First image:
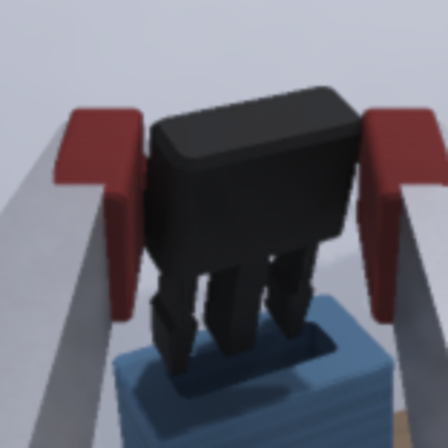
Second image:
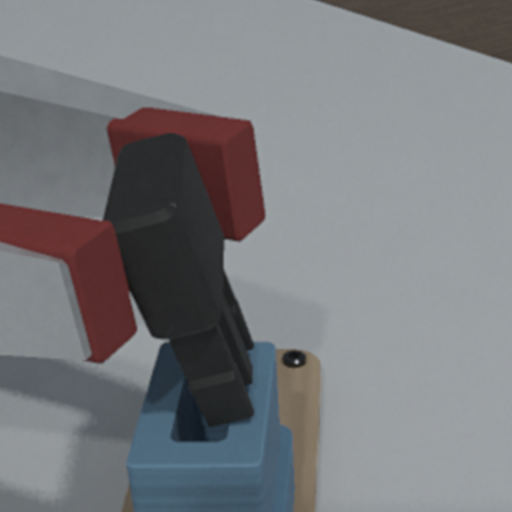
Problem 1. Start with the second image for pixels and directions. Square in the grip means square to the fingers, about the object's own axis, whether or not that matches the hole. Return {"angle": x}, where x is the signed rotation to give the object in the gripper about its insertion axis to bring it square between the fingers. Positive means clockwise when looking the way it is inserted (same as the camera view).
{"angle": 28}

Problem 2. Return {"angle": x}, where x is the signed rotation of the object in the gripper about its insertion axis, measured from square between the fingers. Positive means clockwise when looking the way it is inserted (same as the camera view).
{"angle": -28}

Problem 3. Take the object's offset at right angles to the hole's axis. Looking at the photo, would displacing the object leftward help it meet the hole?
Yes

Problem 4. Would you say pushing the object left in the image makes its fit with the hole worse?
No

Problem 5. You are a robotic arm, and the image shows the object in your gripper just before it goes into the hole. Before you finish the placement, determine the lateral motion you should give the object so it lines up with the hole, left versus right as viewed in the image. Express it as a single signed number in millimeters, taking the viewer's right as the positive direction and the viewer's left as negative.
-4 mm

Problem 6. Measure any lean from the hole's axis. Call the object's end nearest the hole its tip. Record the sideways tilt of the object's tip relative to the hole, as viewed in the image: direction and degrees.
Right, 15°

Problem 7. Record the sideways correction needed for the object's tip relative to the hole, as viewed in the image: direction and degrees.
Left, 15°

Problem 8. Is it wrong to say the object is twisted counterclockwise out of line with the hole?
No

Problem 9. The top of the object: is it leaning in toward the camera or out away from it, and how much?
In toward the camera, 2 degrees

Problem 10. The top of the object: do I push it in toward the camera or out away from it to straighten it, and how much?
Out away from the camera, 2 degrees

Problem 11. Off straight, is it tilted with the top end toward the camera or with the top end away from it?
Top toward

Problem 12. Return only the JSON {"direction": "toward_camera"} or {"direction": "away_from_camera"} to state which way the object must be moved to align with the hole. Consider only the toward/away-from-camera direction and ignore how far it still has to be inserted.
{"direction": "toward_camera"}

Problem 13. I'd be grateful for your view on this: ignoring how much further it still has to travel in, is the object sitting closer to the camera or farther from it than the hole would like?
farther

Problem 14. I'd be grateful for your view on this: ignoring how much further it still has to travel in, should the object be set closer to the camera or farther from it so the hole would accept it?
closer
